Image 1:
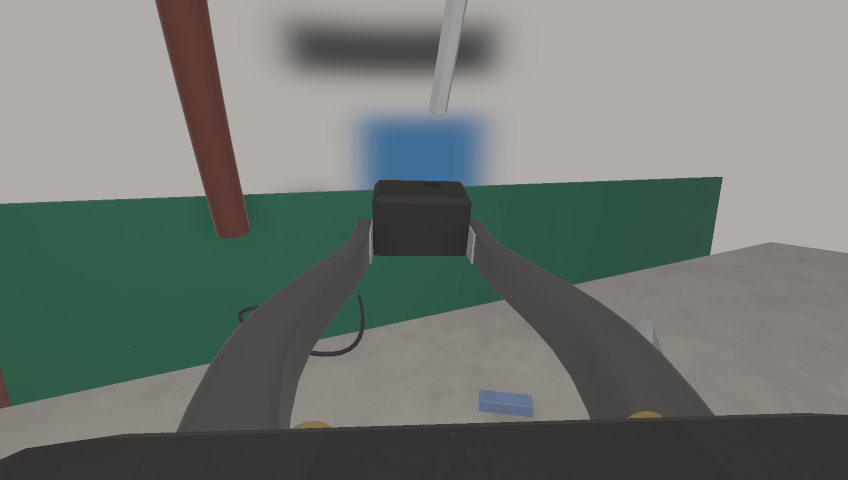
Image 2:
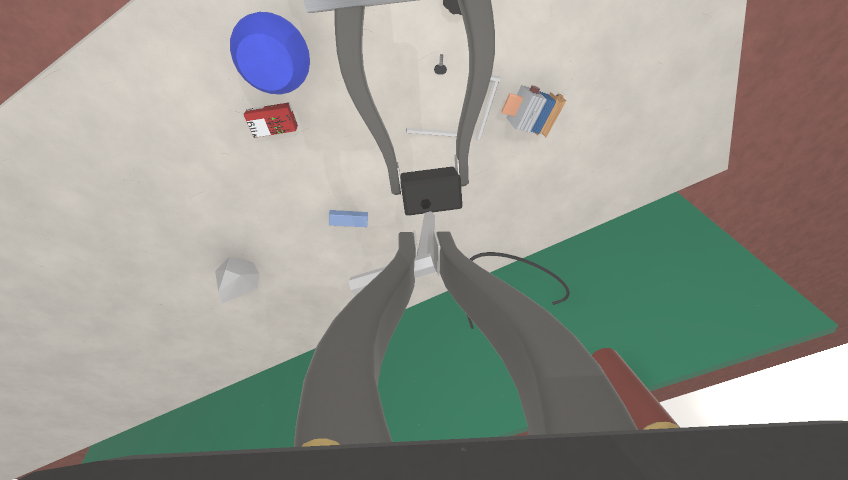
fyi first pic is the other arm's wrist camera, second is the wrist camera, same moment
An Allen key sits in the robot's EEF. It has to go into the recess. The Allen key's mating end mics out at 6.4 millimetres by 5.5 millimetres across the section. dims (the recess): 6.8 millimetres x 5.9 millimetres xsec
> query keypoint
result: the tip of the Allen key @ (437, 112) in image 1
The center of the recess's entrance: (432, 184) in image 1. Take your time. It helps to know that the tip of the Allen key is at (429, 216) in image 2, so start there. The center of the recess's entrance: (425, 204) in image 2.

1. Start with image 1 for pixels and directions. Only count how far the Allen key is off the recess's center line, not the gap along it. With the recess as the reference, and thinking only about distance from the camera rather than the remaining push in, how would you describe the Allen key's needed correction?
Further from the camera

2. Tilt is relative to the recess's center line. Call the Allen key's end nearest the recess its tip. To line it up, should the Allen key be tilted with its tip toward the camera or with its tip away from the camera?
Tilt it 10° with its tip toward the camera.

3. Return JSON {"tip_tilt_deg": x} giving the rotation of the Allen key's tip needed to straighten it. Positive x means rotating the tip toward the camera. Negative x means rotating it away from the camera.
{"tip_tilt_deg": 10}

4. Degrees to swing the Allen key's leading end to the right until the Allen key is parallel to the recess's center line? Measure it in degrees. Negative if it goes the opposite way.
7

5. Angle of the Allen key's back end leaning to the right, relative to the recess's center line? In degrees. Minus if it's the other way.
7

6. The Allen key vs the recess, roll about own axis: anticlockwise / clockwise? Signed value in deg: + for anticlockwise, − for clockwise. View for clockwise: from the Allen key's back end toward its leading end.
12

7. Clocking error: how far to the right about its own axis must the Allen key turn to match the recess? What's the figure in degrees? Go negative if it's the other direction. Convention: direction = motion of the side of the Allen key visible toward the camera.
-12
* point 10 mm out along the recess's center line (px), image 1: (433, 158)
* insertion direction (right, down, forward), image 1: [-0.04, 0.89, 0.46]
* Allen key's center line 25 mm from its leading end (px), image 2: (428, 229)
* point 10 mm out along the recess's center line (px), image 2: (427, 210)
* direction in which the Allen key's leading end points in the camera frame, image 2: [0.04, -0.27, 0.96]
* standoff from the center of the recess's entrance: 27 mm
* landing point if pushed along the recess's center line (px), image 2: (425, 199)
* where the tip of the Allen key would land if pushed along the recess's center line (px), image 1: (433, 187)

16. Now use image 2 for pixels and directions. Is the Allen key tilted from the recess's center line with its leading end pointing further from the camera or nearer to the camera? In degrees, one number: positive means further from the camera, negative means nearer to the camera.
11

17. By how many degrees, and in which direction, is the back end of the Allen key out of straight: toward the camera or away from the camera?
11°, toward the camera
